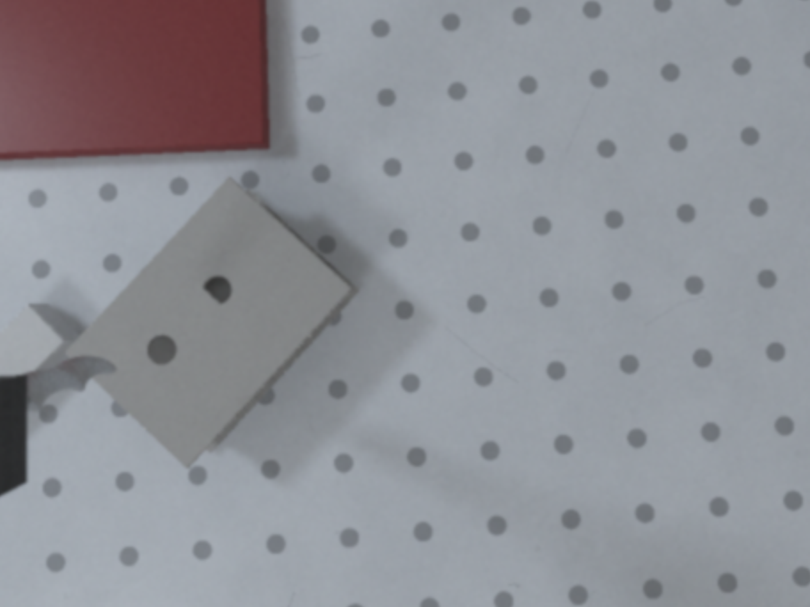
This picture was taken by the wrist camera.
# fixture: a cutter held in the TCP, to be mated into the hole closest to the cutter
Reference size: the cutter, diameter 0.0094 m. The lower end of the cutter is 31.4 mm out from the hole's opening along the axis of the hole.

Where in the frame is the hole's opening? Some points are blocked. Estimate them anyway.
x=161, y=349
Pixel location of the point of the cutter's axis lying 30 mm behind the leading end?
x=50, y=385
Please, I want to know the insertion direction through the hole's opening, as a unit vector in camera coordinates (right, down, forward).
[0.01, 0.06, 1.00]
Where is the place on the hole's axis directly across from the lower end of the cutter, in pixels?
x=114, y=357
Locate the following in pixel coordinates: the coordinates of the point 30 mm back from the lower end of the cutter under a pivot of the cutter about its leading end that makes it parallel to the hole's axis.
x=32, y=378
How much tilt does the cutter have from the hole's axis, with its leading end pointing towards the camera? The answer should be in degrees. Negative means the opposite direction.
-8
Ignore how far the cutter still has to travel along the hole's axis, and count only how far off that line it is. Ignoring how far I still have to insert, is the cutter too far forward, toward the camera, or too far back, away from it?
It's too far back.
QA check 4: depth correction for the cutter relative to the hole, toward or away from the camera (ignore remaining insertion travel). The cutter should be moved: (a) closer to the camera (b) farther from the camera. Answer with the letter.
a
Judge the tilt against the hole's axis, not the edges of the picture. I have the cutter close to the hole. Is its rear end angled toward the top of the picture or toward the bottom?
Bottom
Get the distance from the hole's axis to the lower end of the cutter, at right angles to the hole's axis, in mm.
5 mm
